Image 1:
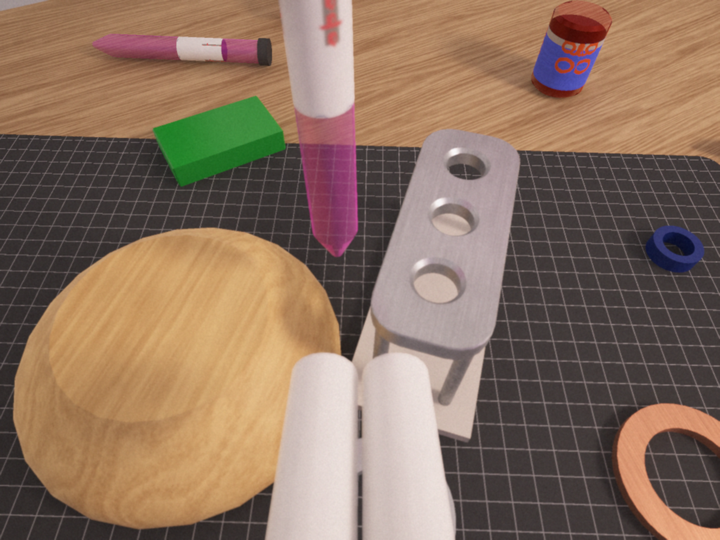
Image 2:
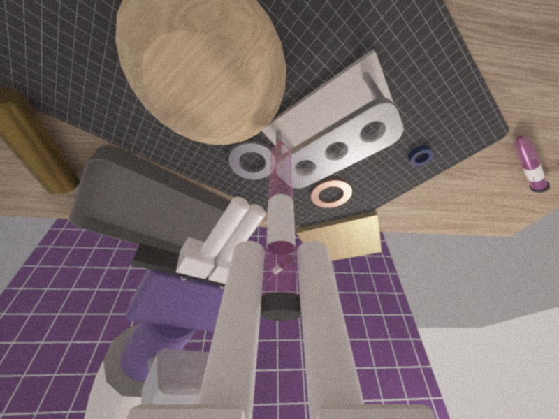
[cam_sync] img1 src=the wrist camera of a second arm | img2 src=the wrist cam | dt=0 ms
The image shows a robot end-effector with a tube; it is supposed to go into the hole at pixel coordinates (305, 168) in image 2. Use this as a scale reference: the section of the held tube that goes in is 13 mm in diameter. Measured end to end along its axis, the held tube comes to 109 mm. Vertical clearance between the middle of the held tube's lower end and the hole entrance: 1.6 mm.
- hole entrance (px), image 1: (437, 279)
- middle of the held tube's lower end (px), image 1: (337, 252)
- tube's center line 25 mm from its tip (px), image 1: (332, 195)
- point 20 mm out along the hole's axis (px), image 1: (449, 237)
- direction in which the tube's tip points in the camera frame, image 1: [0.01, 0.58, 0.82]
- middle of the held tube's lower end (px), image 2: (280, 142)
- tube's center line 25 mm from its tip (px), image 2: (280, 166)
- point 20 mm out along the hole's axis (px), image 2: (307, 187)
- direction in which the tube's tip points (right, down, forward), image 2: [0.00, -0.76, 0.65]
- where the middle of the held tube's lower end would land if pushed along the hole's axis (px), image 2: (280, 141)
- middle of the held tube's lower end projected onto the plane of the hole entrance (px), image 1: (337, 255)

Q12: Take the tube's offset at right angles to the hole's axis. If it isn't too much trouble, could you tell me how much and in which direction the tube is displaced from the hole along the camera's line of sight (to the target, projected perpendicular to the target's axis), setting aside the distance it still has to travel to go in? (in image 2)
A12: 27.3 mm toward the camera

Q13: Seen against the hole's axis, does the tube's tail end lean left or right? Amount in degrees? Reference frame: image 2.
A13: 1 degree left

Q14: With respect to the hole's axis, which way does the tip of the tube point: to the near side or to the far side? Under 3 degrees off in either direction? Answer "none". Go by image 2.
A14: none

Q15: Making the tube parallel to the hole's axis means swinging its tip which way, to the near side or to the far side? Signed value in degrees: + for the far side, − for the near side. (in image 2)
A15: -1

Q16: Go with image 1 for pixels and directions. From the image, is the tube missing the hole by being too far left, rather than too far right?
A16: Yes

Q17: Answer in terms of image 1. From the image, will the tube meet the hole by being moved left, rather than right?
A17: No
